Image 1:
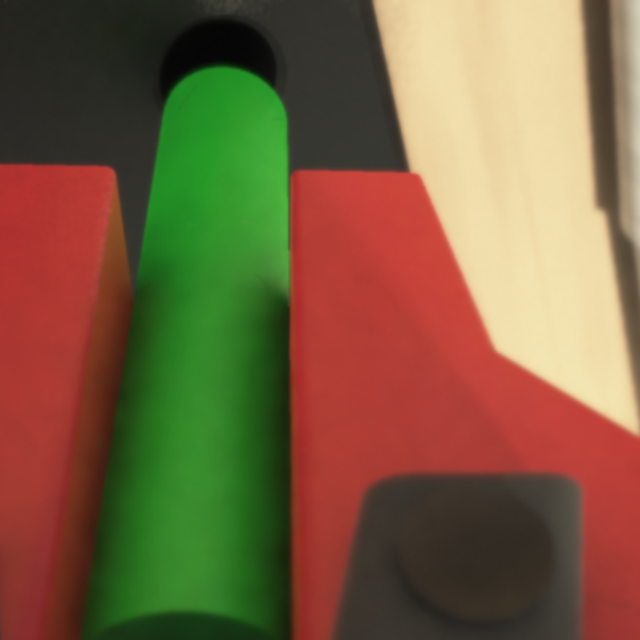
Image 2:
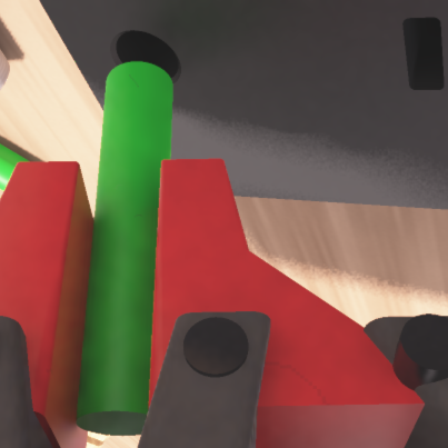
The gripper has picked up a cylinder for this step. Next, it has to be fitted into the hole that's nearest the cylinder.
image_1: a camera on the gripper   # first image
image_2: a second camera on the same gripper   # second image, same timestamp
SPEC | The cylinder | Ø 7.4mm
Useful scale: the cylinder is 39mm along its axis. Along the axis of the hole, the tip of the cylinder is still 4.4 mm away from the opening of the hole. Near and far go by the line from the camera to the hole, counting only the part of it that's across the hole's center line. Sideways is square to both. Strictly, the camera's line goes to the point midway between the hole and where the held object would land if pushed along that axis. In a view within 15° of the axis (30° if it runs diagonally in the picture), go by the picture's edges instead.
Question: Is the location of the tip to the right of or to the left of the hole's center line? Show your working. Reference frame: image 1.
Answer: Tip at (225, 124), hole at (221, 81)
Gap along the axis ≈ 4.4 mm
Pushed straight in, it lands at (206, 91)
Its miss has a component of 17.3 px left
Scale that way ≈ 15.85 px/mm
Offset = 17.3 / 15.85 = 1.1 mm
So: Left
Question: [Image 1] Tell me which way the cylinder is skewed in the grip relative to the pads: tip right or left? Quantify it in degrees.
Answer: 0°
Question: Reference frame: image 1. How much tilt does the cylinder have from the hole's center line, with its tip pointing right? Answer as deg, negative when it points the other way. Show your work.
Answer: Tip at (225, 124)
30 mm back along its center line: (199, 490)
If it were straight, that would be at (416, 471)
The difference has a component of 193.4 px left
At about 24.27 px/mm, that's 193.4 / 24.27 = 8.0 mm
Its back end leans asin(8.0 / 30) = 15° that way, so its tip points right
So: 15
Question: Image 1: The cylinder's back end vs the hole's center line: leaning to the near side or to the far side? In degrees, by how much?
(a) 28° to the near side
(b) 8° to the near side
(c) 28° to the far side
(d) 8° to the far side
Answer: b
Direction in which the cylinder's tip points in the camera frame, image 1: [-0.07, -0.68, 0.73]
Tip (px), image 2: (139, 85)
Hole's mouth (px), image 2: (145, 60)
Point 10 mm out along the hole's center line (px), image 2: (114, 124)
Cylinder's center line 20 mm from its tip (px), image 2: (130, 239)
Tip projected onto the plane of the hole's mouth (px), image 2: (152, 58)
